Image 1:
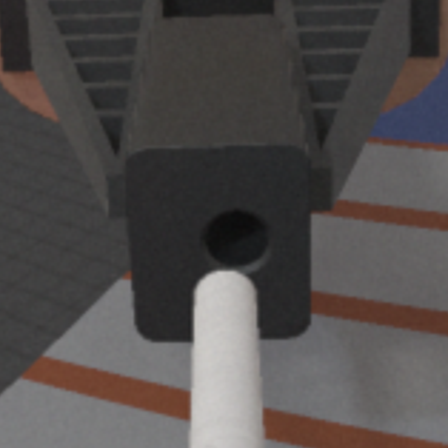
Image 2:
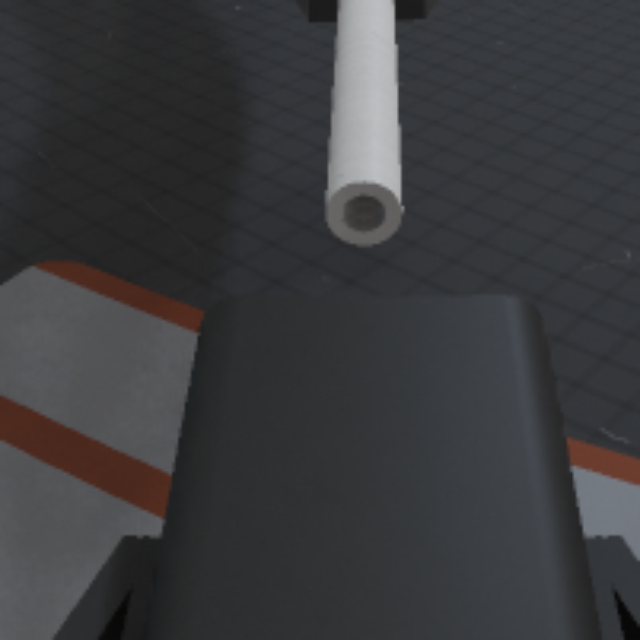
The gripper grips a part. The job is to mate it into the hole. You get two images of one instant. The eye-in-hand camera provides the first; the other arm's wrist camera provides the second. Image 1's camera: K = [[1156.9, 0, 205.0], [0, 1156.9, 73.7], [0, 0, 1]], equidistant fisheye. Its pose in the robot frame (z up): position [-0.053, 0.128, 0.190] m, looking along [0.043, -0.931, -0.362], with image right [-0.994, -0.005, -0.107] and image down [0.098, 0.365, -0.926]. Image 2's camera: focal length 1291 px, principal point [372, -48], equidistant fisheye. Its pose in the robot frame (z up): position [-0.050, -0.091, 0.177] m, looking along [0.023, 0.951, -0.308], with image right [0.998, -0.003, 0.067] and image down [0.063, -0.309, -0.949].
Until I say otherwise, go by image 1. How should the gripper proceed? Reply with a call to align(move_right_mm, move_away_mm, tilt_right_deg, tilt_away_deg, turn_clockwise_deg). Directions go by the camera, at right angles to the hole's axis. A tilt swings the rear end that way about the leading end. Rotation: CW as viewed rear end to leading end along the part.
align(1.6, 5.9, 0, 0, 0)
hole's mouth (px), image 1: [237, 242]
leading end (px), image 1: [225, 296]
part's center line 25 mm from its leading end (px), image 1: [226, 422]
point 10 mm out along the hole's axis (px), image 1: [238, 277]
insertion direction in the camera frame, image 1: [0.01, -0.33, 0.95]
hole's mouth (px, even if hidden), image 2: [342, 442]
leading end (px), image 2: [363, 213]
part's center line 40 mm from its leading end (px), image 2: [365, 38]
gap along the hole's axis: 25.3 mm
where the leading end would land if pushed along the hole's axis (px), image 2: [362, 387]
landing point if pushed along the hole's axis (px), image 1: [224, 204]
